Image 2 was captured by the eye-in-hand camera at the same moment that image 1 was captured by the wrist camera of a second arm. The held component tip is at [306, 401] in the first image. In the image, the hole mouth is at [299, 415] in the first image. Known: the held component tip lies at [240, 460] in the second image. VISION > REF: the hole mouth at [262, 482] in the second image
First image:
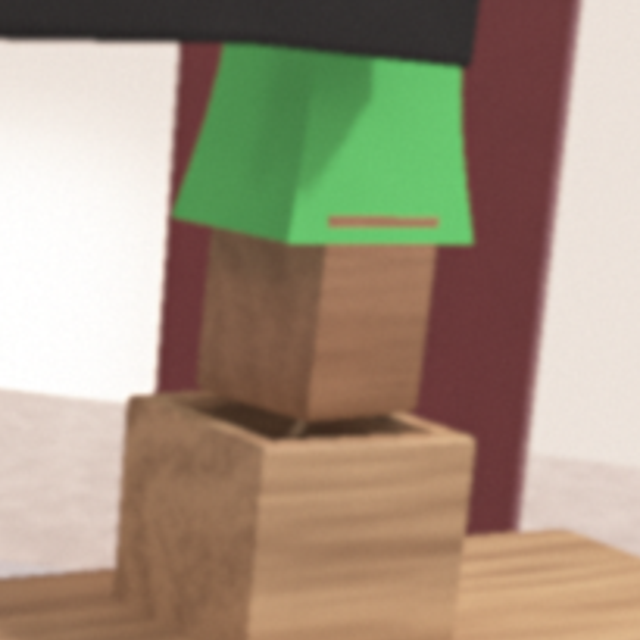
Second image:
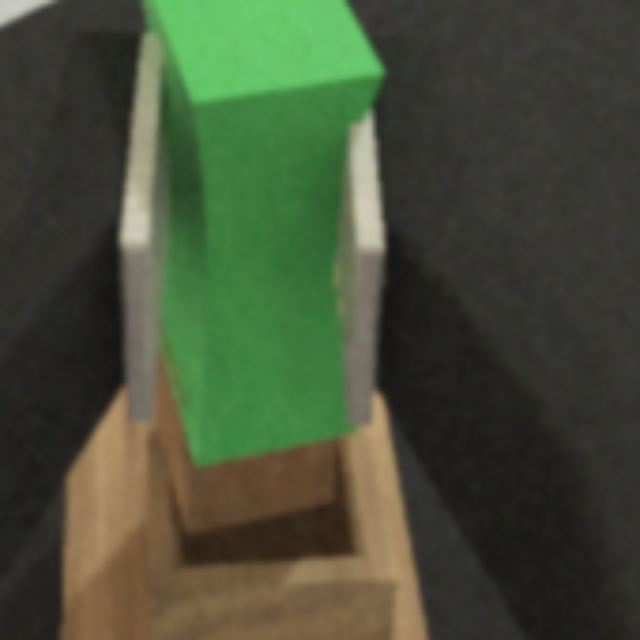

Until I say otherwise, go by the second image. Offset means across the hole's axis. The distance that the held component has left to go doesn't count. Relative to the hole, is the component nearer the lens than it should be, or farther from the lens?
Farther
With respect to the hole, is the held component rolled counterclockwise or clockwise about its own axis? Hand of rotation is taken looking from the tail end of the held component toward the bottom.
counterclockwise
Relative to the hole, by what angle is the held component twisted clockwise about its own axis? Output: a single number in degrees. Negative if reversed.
-11
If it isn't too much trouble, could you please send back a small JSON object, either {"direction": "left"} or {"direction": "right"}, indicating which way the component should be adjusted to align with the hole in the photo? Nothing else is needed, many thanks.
{"direction": "right"}
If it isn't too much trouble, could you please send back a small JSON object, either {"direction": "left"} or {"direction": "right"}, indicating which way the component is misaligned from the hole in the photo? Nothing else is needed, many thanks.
{"direction": "left"}
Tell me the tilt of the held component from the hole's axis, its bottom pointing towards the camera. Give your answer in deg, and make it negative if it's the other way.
1
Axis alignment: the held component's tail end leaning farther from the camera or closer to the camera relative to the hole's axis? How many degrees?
farther, 1°
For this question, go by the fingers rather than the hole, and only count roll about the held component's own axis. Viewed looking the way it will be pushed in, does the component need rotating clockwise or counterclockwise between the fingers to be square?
clockwise
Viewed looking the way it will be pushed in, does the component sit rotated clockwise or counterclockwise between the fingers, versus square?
counterclockwise
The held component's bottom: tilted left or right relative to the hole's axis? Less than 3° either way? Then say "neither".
neither
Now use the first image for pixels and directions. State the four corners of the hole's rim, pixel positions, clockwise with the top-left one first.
[175, 399], [321, 394], [424, 431], [274, 438]
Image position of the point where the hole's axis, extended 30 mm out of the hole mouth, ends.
[322, 155]
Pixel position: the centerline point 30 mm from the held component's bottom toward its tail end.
[334, 144]
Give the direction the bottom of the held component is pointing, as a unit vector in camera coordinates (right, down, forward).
[-0.12, 0.96, 0.26]
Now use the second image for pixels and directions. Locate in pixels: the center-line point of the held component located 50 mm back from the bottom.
[245, 155]
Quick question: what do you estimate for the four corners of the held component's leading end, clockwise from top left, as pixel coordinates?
[158, 420], [287, 394], [327, 503], [189, 533]
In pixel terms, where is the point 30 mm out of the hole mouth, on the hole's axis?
[265, 313]
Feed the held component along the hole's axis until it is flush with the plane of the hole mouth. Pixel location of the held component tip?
[240, 466]
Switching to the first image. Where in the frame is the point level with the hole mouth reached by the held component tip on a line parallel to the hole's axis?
[305, 410]
